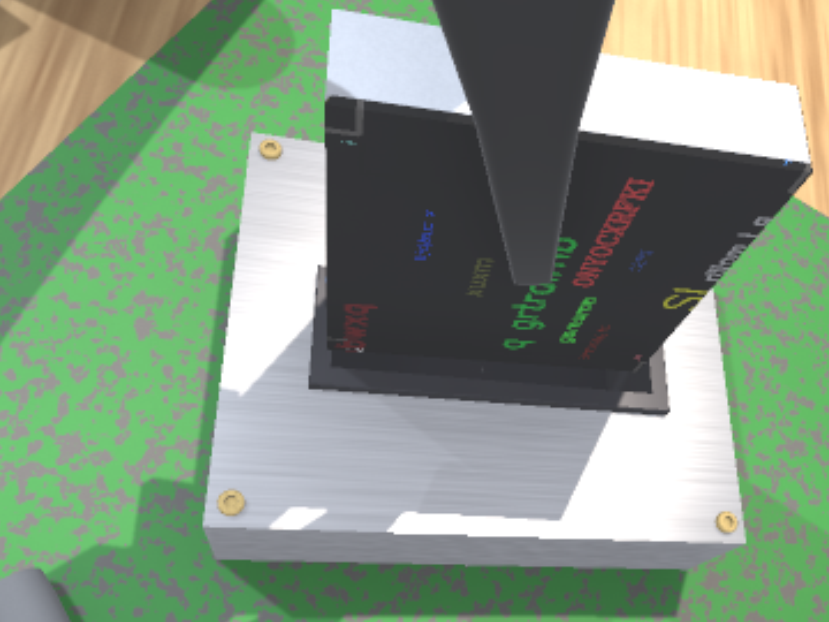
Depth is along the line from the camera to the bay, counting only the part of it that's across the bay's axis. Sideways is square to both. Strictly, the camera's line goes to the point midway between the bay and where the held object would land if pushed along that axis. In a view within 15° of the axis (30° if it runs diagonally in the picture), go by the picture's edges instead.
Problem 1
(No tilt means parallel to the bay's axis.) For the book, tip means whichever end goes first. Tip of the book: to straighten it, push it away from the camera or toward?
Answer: Toward
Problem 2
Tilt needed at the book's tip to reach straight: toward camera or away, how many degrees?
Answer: Toward, 2°
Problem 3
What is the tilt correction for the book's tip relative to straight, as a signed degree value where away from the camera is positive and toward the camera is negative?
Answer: -2°
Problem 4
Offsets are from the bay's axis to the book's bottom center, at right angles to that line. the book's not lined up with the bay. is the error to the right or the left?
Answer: to the left
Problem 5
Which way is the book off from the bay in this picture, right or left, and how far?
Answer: Left, 3.7 mm
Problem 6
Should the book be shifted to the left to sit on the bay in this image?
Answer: No
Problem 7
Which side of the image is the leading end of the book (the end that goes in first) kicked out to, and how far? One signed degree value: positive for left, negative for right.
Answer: -2°
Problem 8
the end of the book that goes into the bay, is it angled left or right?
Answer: right
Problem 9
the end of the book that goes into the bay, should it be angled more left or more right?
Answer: left
